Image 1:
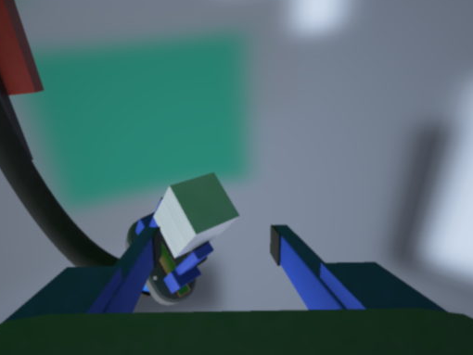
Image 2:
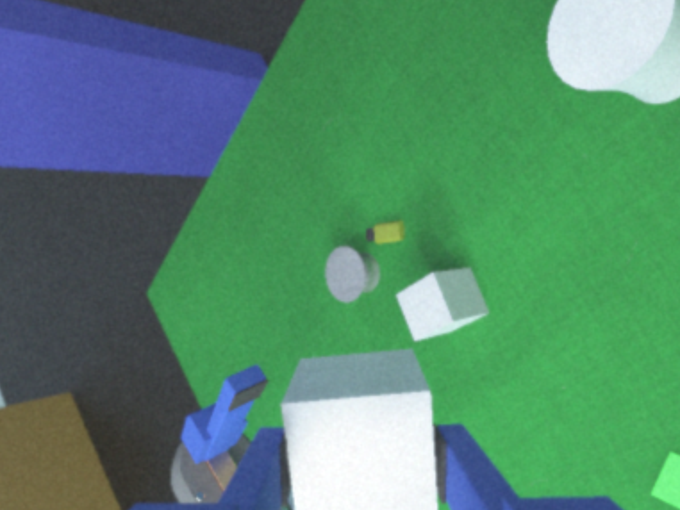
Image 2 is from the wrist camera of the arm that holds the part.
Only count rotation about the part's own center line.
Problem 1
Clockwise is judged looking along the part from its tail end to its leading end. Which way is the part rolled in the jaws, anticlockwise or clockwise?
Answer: Anticlockwise
